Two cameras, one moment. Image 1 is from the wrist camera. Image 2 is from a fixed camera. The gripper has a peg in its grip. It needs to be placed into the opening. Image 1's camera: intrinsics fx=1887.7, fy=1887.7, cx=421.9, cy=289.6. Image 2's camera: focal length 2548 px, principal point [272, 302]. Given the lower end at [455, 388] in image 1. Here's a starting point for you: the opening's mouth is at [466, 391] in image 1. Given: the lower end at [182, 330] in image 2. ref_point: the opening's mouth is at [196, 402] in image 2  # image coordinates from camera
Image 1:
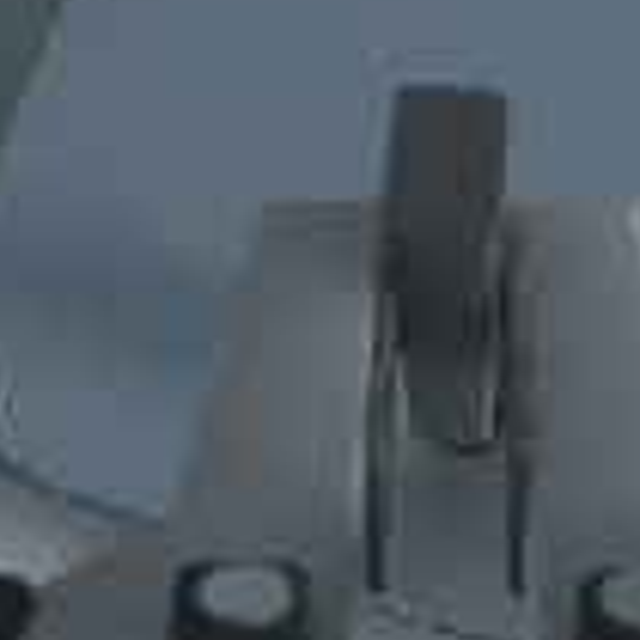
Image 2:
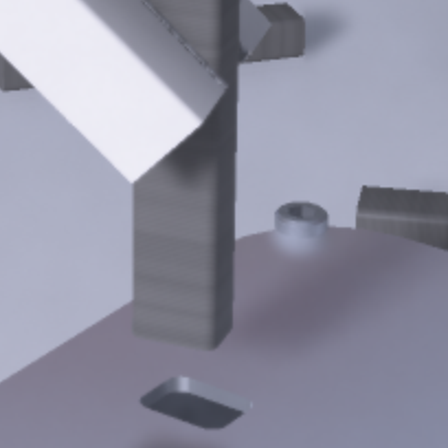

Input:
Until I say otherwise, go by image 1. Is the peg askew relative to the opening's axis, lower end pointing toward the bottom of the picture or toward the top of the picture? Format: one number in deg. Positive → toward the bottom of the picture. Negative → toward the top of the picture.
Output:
-0.2
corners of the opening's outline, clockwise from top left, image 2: [132, 402], [176, 373], [259, 402], [216, 433]
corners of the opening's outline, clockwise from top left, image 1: [443, 321], [529, 350], [489, 462], [402, 433]
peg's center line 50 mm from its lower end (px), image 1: [446, 185]
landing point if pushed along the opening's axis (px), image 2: [181, 396]
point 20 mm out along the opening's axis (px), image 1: [462, 329]
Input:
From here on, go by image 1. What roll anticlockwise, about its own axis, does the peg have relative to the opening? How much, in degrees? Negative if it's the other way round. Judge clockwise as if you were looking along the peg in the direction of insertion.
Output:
+13.9
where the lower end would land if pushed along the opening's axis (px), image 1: [457, 411]
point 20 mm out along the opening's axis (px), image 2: [199, 239]
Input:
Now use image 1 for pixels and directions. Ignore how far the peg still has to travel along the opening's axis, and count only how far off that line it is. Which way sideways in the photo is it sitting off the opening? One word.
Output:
left
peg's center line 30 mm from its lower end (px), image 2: [185, 76]
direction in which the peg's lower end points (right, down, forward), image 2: [-0.03, 0.89, 0.46]
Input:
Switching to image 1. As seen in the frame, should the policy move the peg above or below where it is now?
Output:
Above
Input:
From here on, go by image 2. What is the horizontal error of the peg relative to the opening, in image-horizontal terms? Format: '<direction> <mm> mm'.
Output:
left 1.6 mm
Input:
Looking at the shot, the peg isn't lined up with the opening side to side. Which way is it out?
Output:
Left
